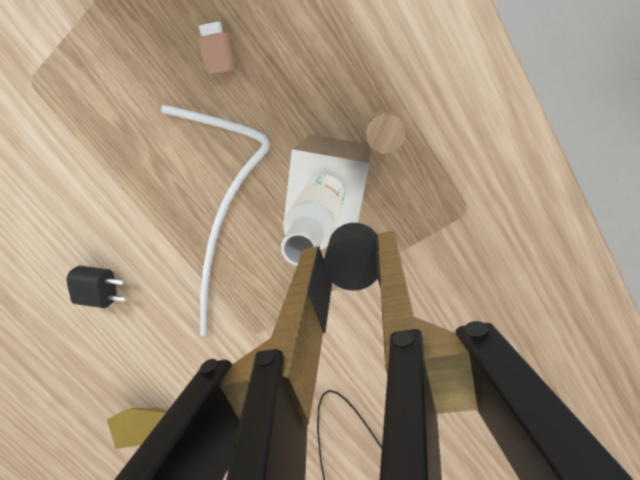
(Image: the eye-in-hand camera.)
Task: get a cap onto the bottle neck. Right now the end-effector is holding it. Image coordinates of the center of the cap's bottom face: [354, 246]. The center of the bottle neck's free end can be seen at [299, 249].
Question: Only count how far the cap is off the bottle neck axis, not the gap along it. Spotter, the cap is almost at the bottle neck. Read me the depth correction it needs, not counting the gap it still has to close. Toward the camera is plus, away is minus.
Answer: -14 mm

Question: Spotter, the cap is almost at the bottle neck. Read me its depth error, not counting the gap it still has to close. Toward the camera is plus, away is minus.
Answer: +14 mm

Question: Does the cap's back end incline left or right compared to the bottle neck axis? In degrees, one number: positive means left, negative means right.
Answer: -0.1

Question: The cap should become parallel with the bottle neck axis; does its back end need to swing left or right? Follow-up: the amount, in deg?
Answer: 0.1° left
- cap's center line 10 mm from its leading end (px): [353, 257]
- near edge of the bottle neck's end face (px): [303, 233]
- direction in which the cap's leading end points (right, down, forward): [0.14, -0.39, 0.91]
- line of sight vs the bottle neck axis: 26.8°

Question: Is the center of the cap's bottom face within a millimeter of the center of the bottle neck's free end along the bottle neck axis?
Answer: no
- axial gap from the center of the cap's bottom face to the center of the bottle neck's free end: 11 mm
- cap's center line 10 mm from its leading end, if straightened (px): [353, 257]
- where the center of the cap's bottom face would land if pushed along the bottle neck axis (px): [355, 236]
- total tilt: 0.2°
